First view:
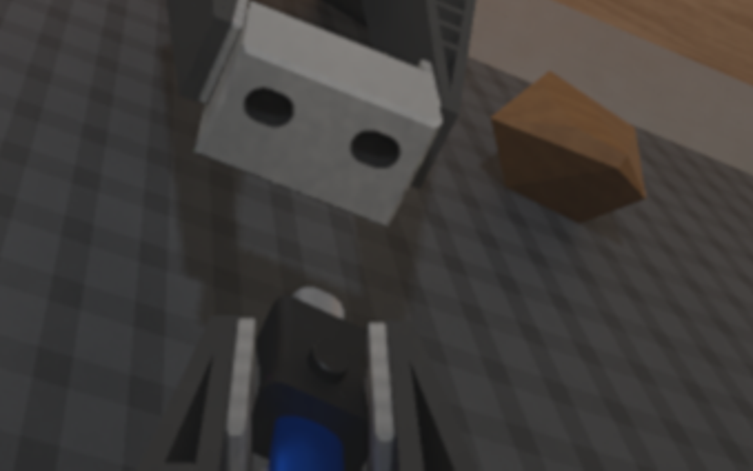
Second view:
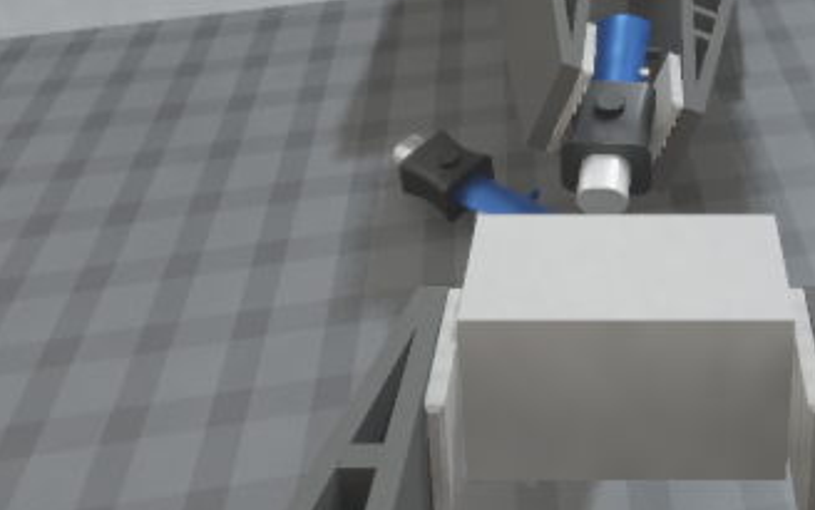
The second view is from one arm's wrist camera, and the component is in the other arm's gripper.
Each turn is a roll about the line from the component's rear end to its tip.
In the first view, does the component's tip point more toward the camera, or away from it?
Away
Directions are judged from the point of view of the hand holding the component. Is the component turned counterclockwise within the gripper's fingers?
No
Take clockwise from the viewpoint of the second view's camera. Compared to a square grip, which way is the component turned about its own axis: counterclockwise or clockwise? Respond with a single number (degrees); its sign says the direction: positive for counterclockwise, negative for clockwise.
+23
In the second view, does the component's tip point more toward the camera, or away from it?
Toward
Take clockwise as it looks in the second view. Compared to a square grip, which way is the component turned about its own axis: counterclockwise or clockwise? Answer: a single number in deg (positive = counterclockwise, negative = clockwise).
+23
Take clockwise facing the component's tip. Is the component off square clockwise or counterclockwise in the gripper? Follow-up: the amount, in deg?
Counterclockwise, 23°
